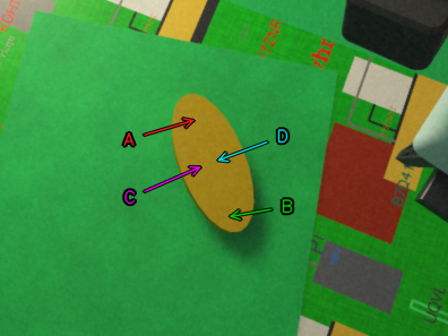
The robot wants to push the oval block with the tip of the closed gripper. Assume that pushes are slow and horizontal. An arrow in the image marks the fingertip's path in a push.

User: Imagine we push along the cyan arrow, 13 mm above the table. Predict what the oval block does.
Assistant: It slides along with almost no turn.
